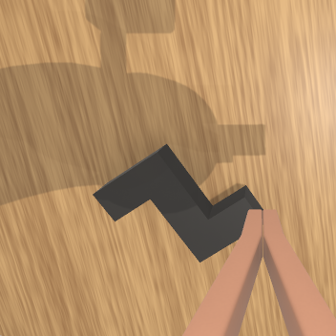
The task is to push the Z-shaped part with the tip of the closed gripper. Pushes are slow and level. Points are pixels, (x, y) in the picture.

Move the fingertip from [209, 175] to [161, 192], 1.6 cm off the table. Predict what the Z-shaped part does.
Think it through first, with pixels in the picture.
In the picture, it goes mostly left.
The center of mass is at [183, 202]. Projected to the push's height, it's at [181, 206].
The push's line passes above the center of mass.
Pushing left, above the center of mass, turns it counterclockwise.
Answer: It slides, and turns counterclockwise by about 25° (seen from above).
